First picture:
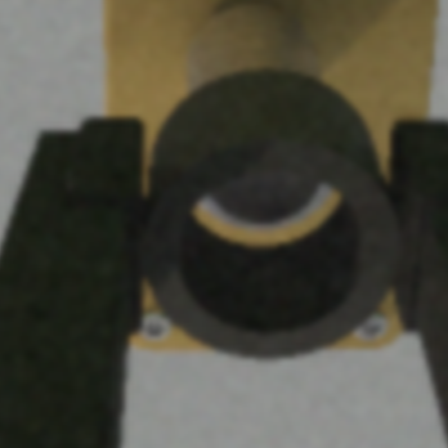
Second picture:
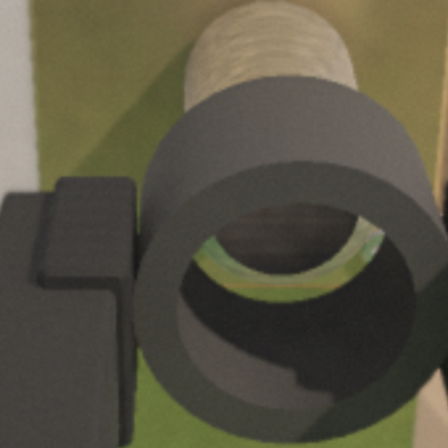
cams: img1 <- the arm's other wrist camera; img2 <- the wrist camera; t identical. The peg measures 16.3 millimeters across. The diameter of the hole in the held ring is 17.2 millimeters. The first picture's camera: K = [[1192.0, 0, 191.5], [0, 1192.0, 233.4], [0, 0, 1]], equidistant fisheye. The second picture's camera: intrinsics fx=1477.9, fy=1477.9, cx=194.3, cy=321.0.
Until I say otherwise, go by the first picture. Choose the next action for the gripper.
It's lined up and straight, so push it straight on.
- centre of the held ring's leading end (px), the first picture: (263, 172)
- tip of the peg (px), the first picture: (263, 172)
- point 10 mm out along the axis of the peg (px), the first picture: (268, 221)
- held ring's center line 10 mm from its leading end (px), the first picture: (268, 222)
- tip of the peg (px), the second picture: (283, 209)
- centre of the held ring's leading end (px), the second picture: (284, 210)
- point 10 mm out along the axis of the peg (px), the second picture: (290, 268)
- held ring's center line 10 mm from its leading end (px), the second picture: (291, 269)
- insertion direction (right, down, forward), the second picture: [0.00, -0.51, 0.86]
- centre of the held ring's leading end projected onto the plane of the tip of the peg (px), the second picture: (284, 209)
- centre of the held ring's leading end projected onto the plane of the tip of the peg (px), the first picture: (263, 172)
